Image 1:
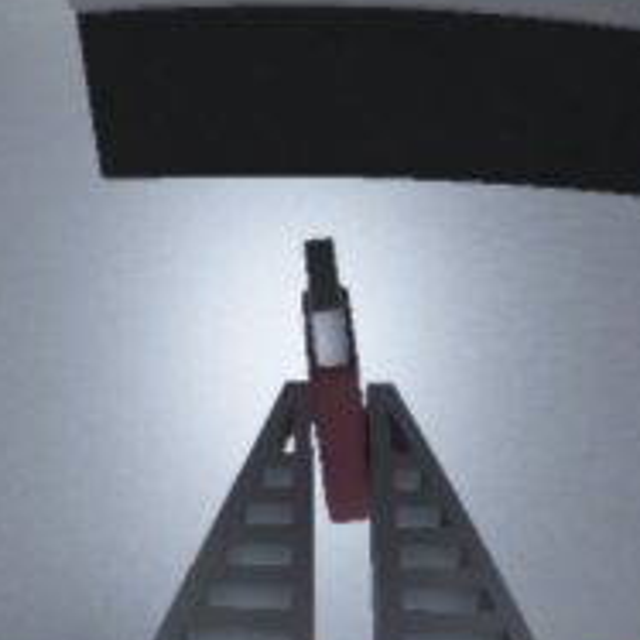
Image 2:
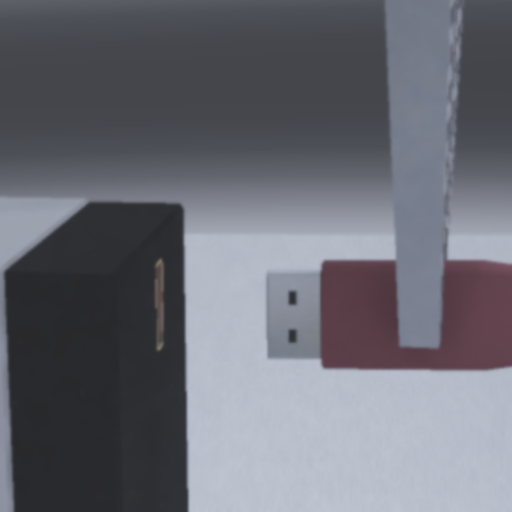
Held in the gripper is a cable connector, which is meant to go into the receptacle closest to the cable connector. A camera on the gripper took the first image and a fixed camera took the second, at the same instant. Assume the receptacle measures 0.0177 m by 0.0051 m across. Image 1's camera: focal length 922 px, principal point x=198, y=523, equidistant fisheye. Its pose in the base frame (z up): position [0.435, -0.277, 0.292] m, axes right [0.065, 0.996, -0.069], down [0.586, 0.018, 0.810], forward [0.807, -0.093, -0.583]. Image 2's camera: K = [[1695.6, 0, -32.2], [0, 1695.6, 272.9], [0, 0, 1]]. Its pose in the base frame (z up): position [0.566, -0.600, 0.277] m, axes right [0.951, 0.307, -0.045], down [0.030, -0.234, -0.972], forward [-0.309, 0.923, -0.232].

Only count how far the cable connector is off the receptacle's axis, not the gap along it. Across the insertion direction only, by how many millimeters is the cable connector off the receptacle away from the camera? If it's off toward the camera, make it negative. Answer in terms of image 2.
-12 mm

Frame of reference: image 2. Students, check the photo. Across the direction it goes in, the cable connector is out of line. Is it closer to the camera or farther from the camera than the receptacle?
Closer

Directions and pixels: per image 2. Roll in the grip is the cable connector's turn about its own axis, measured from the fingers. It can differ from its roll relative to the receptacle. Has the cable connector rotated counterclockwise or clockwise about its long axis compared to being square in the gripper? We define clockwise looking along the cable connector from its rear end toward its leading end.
Clockwise

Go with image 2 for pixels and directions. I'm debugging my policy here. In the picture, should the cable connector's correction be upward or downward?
Upward

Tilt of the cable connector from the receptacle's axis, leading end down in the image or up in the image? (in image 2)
Down

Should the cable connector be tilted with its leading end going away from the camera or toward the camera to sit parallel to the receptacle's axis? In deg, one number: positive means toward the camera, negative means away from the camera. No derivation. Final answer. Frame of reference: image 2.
-7
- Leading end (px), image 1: x=322, y=272
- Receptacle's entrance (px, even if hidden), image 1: x=421, y=120
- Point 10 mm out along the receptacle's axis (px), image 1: x=414, y=183
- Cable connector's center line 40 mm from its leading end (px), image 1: x=342, y=452
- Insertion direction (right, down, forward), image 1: [-0.06, -0.59, -0.81]
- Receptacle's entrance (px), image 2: x=159, y=304
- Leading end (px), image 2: x=267, y=314
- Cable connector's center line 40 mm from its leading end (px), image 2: x=475, y=315
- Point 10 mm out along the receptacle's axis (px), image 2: x=206, y=306
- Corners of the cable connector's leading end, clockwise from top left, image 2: x=267, y=269, x=267, y=353, x=267, y=359, x=266, y=273
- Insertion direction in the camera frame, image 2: [-0.95, -0.03, 0.31]
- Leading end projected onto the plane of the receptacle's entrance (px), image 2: x=147, y=309
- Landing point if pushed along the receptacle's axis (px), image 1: x=326, y=125
